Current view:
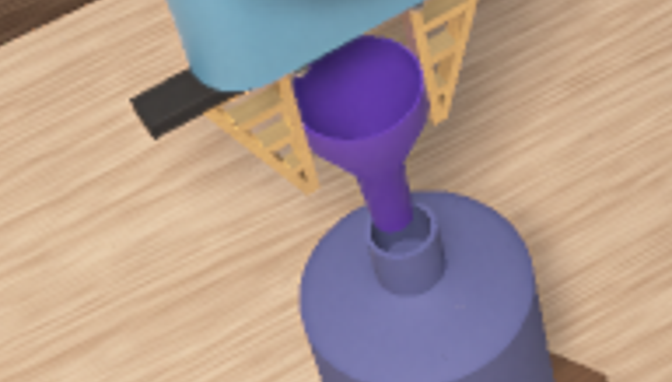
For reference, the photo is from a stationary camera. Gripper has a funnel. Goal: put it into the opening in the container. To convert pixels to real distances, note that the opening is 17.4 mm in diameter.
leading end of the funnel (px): (393,215)
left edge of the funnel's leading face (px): (373,220)
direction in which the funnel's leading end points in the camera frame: [0.21, 0.67, 0.71]
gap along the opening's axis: 0.3 mm
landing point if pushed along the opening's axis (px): (393,216)

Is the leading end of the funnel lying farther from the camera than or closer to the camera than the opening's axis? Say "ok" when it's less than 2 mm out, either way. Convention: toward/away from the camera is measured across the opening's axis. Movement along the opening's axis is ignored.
farther

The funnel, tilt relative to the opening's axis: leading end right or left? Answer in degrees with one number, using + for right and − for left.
1
